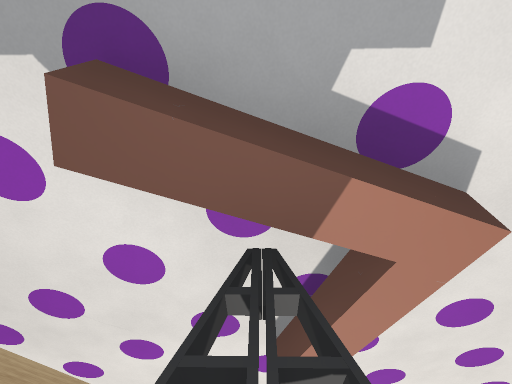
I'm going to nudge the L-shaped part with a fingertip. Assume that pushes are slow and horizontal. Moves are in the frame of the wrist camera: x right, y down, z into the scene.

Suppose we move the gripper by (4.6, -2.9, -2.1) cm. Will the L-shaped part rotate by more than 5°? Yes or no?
Yes

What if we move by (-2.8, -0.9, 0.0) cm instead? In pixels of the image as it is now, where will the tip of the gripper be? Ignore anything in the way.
(182, 230)

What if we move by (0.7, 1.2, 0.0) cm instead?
(281, 289)

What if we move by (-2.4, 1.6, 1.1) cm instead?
(201, 290)

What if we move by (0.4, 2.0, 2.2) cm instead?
(270, 287)
